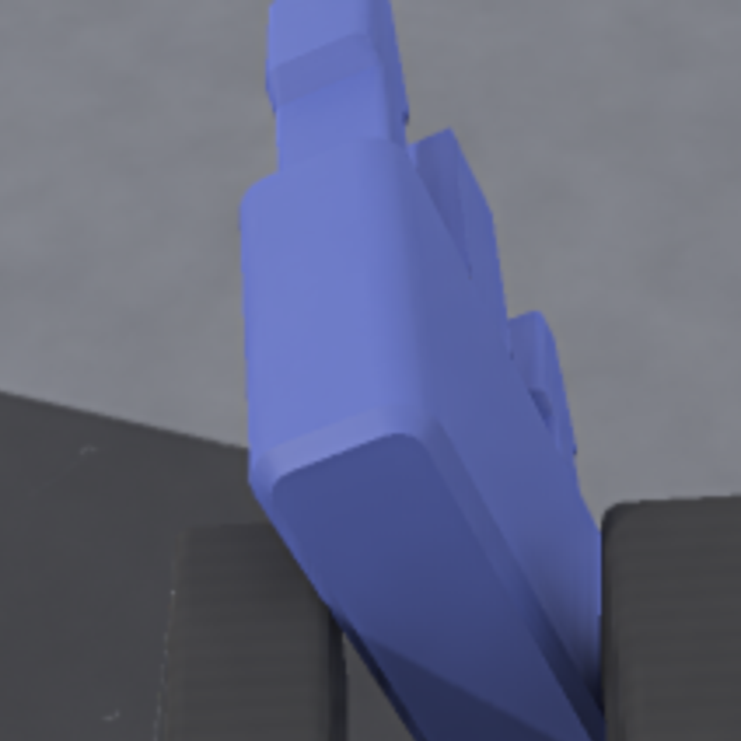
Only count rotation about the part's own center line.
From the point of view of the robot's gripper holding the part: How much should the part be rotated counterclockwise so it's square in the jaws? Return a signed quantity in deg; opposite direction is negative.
-20
